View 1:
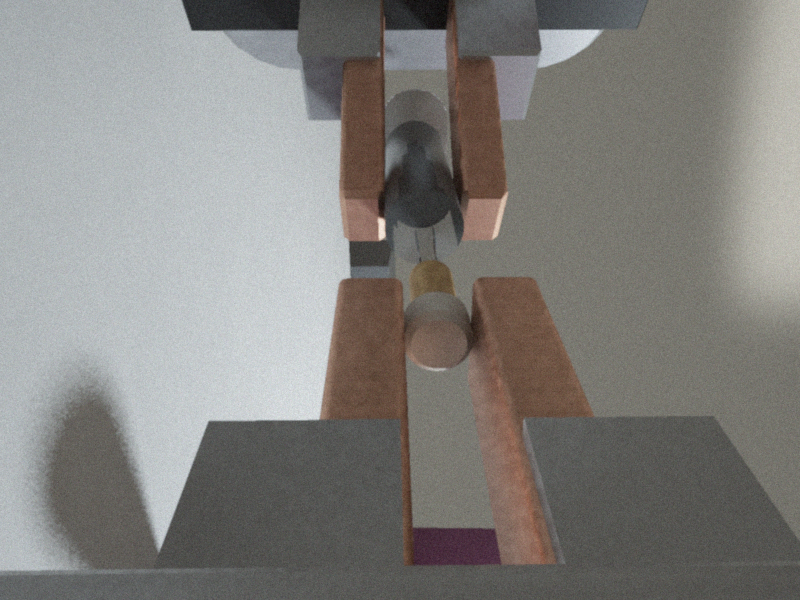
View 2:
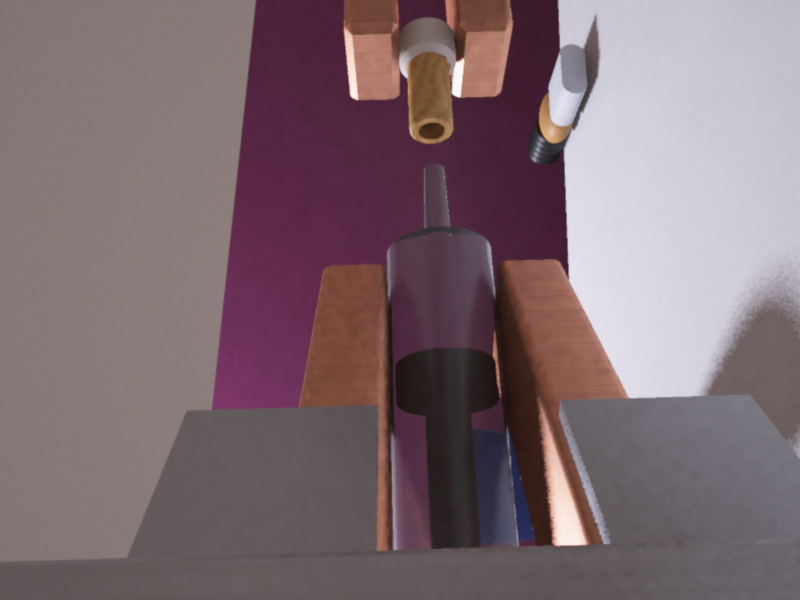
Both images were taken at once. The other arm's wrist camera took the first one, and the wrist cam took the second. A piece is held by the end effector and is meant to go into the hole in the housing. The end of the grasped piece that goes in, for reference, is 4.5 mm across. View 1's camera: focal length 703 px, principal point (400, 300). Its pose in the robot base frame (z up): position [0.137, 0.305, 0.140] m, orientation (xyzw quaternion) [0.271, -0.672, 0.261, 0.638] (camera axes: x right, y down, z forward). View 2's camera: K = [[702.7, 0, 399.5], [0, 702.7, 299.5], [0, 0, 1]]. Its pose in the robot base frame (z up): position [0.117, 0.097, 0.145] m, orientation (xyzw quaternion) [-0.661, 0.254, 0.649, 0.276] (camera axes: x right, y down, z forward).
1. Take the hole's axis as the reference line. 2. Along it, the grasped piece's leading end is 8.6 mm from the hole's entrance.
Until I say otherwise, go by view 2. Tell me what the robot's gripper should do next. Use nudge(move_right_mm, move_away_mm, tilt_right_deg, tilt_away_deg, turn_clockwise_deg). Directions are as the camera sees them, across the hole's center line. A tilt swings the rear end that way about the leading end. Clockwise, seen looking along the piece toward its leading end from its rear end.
nudge(0.0, 0.0, 0, 0, 0)
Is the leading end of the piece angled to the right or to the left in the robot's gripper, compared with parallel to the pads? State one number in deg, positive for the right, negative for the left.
0.0
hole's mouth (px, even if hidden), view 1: (430, 278)
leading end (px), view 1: (428, 260)
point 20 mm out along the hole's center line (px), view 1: (425, 238)
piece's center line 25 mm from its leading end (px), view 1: (422, 215)
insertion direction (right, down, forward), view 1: [0.01, 0.46, -0.89]
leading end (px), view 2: (433, 169)
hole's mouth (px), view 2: (431, 131)
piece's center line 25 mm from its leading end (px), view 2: (441, 294)
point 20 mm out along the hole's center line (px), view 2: (437, 223)
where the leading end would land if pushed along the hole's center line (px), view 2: (431, 131)
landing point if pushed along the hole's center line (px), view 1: (430, 278)
